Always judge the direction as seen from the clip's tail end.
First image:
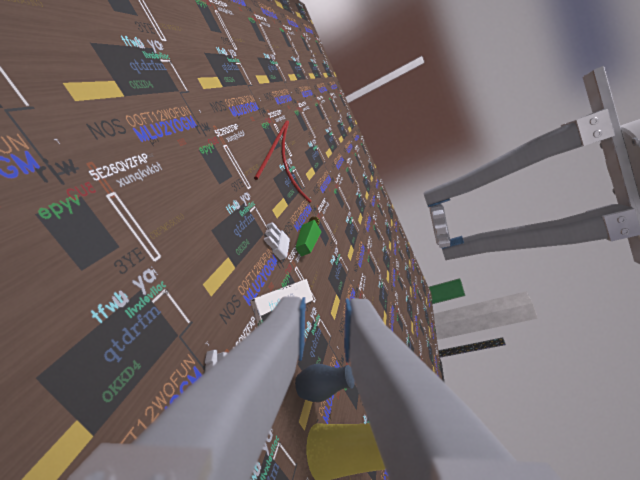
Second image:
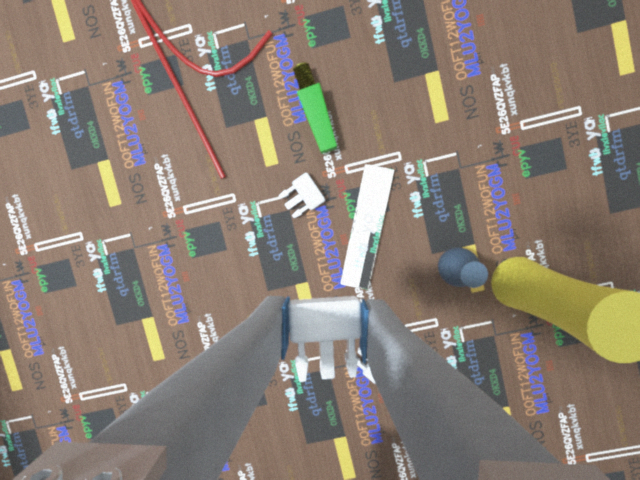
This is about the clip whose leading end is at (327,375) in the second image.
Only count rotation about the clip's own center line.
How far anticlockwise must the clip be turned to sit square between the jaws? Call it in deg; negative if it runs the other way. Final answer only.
-6
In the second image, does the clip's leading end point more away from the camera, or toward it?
Away
